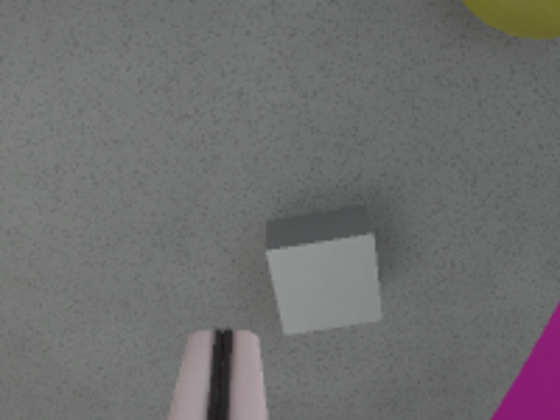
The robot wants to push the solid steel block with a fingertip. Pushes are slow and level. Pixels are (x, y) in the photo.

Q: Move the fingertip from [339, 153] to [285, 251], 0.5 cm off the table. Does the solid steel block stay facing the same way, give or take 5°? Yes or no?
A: No
